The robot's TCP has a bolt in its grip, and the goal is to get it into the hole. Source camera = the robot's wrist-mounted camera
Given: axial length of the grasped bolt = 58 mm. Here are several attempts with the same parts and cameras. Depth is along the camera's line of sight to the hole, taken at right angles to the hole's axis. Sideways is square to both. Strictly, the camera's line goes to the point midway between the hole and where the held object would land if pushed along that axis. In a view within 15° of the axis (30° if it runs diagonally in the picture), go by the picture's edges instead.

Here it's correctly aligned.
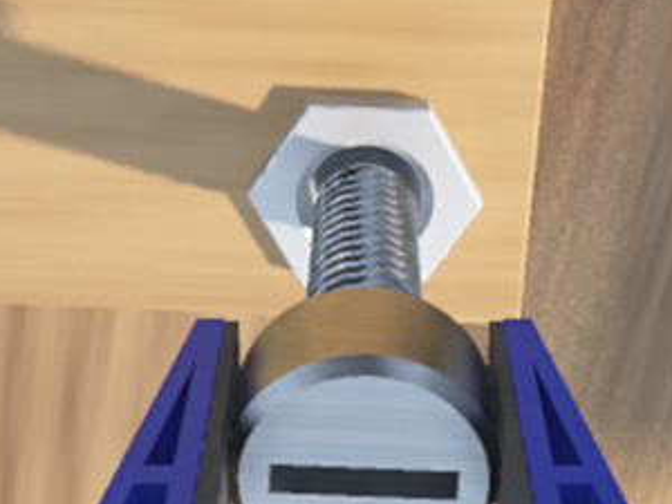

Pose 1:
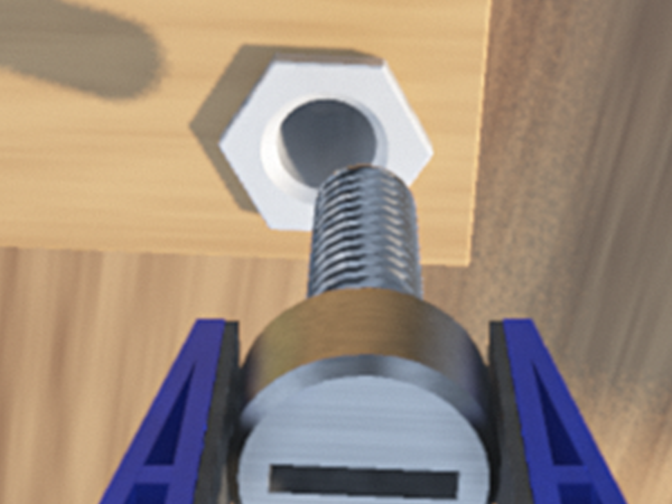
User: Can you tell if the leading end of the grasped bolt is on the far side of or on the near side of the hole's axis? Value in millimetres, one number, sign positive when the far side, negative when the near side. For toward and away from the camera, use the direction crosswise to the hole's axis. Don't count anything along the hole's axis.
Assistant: -1.6

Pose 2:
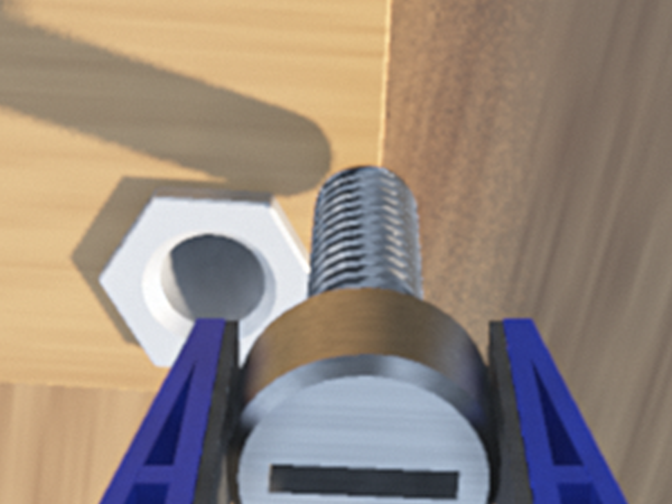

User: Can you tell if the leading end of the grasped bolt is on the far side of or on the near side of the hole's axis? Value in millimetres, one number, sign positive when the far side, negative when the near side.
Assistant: -21.3

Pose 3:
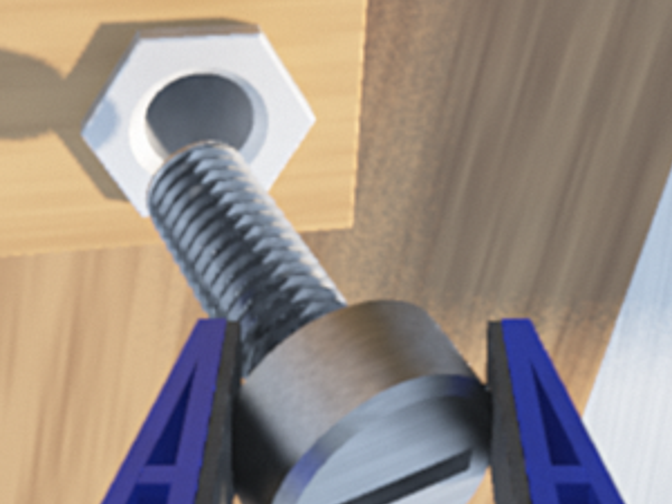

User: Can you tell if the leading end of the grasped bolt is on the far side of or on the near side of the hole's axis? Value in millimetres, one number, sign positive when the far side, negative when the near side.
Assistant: +1.3

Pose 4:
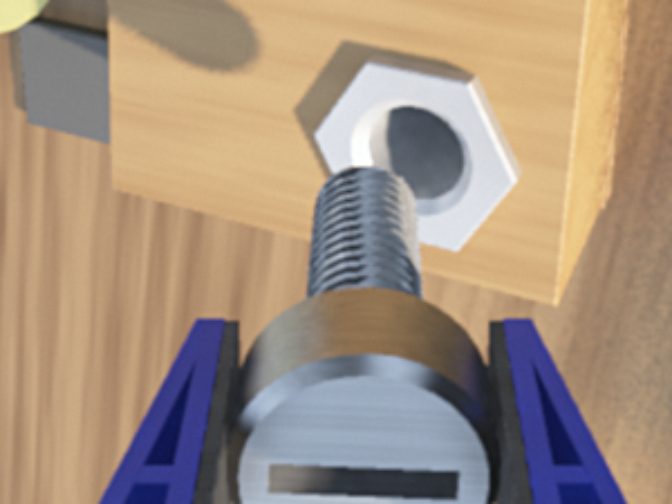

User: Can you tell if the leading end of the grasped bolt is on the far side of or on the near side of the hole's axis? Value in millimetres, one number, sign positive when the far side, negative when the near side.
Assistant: -1.8

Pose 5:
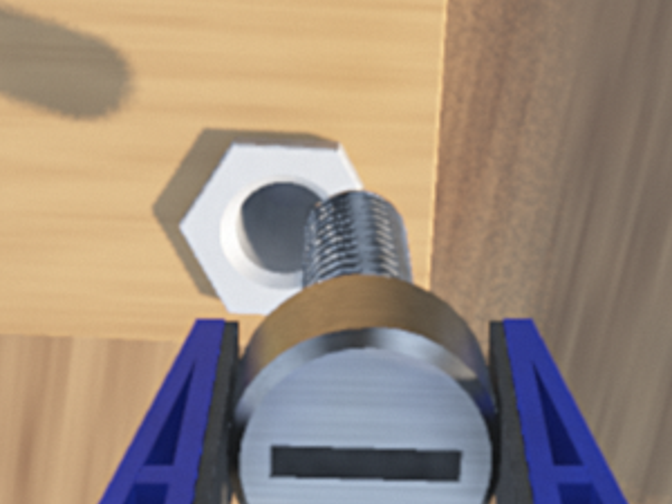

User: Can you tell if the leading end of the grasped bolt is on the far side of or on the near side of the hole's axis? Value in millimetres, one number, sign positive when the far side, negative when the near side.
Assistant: -12.1

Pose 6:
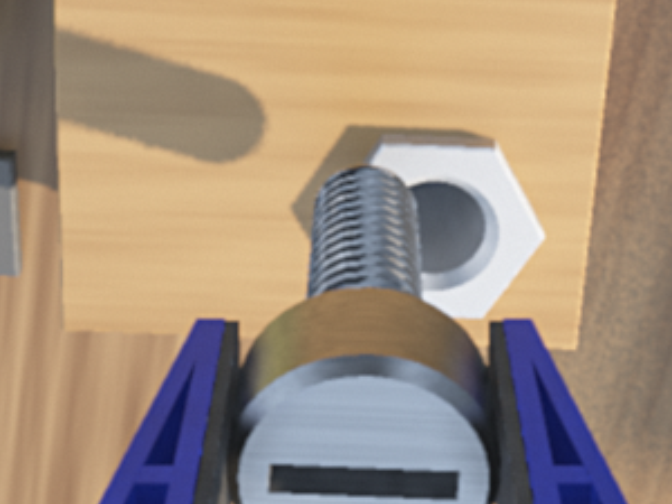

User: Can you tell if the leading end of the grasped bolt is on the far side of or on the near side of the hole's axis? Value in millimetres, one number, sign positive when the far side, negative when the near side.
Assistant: -11.4

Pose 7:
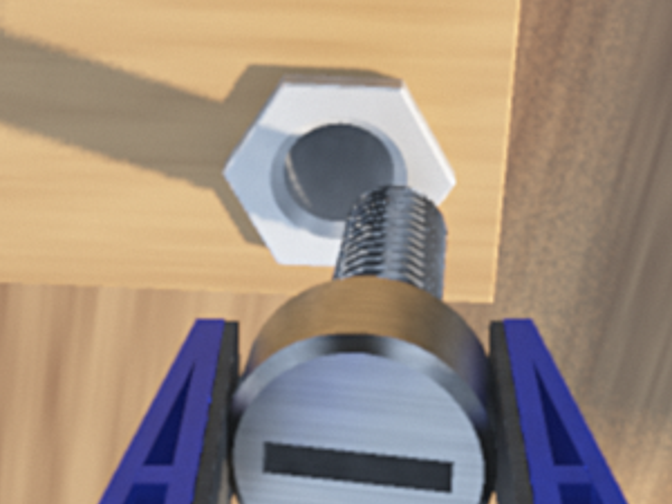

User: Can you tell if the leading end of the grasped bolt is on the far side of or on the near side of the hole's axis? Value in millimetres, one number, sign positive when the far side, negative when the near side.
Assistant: +5.9
